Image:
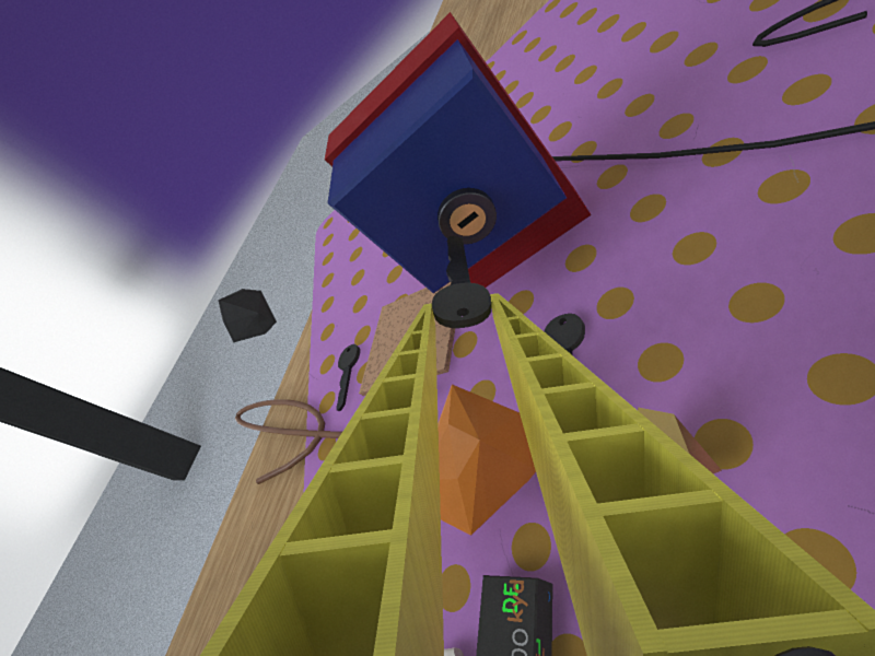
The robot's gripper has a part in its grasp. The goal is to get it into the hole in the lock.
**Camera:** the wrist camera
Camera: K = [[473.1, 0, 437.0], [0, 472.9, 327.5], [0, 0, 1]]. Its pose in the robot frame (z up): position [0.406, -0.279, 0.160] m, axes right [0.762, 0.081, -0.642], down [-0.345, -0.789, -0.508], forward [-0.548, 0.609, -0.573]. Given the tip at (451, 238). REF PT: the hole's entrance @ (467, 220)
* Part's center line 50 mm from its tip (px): (464, 321)
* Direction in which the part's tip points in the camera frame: [-0.05, -0.65, 0.75]
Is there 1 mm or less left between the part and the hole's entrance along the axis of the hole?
No
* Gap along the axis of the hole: 6.1 mm
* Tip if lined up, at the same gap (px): (470, 228)
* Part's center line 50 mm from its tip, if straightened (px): (470, 326)
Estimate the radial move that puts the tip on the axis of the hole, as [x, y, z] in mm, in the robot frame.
[7.8, 1.8, -1.4]
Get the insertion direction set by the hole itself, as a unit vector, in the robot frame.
[-0.23, 0.97, 0.00]
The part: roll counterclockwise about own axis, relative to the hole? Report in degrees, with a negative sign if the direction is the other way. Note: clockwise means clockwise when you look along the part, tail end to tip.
-32
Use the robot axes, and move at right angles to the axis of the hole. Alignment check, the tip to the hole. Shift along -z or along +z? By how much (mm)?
-z, 1.4 mm
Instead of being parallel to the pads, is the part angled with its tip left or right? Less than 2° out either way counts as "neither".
neither
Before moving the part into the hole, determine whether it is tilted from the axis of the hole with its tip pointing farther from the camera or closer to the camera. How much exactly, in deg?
Farther, 3°
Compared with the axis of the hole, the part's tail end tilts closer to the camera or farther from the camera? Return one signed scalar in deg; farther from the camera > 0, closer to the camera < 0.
-3
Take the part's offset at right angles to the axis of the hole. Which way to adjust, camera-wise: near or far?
Near.
